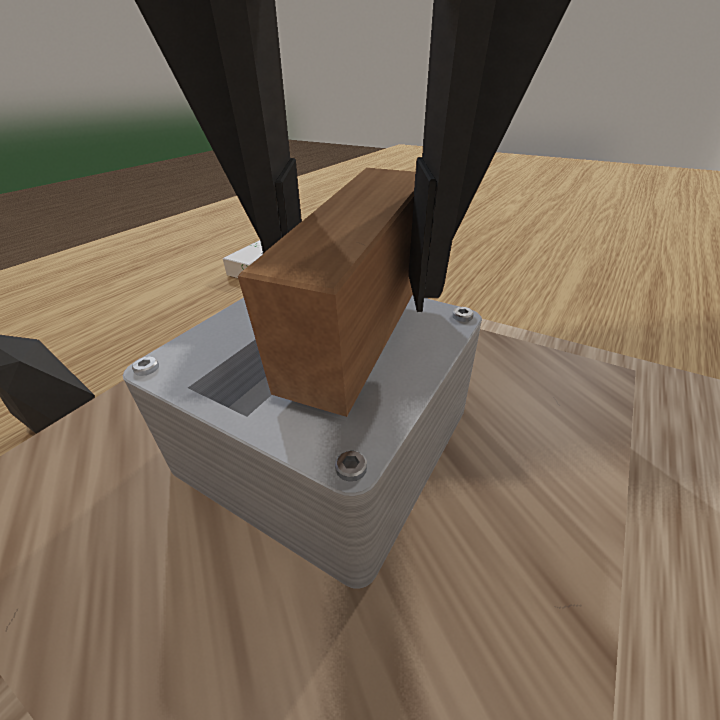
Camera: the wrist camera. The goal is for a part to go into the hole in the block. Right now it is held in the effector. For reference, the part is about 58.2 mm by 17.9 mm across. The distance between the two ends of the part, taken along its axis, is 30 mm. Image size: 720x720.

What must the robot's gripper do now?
Tilt the part's back end 4.8° farther from the camera, pivoting on its bottom. Twist it 8.8° clockwise, as seen from its back end. Shift the part 1.67 cm left and 0.48 cm farther from the camera. Then slide it straight in.

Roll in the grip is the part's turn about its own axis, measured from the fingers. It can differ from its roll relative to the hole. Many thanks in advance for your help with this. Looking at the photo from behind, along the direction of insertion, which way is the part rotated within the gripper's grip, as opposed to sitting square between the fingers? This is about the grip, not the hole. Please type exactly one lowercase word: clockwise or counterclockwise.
clockwise
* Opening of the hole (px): [297, 336]
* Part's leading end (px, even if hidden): [359, 327]
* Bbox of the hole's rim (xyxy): [187, 285, 379, 417]
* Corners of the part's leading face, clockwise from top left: [368, 269], [420, 278], [345, 415], [275, 395]
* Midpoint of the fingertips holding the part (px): [357, 292]
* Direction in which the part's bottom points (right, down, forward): [0.04, 0.74, 0.67]
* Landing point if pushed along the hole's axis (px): [360, 341]
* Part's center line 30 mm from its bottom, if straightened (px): [356, 209]
